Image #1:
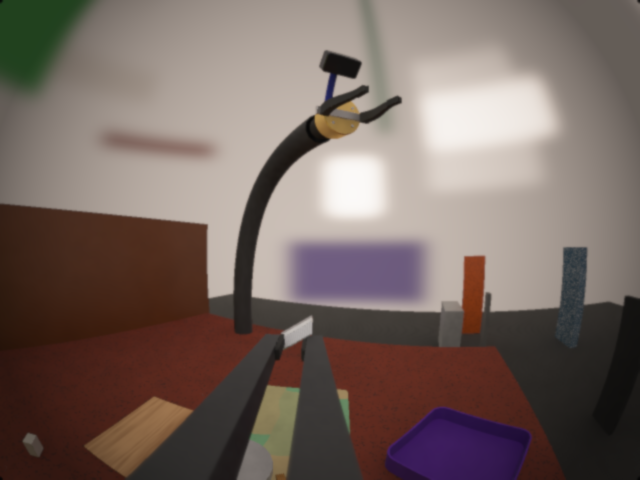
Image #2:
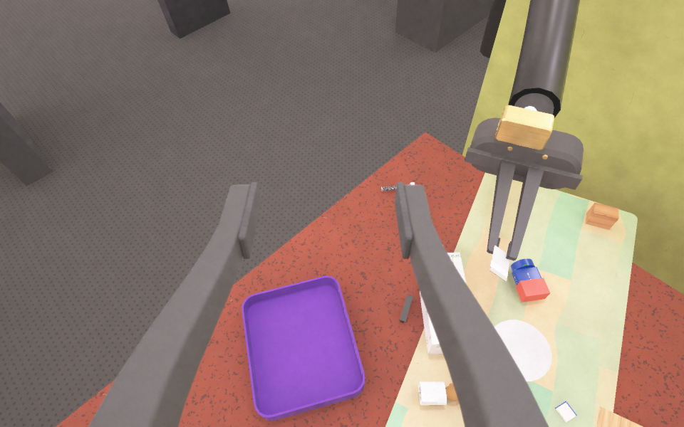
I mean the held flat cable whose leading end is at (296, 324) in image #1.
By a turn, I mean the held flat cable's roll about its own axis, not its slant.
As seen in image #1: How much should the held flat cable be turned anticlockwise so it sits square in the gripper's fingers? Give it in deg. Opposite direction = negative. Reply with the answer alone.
-32
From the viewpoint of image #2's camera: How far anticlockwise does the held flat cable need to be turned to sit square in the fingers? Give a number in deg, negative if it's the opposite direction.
32
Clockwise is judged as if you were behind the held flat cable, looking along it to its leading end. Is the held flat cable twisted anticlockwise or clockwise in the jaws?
Anticlockwise
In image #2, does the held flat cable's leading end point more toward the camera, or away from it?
Toward
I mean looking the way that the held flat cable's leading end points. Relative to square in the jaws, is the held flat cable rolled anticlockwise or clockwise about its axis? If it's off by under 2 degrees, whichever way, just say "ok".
Anticlockwise
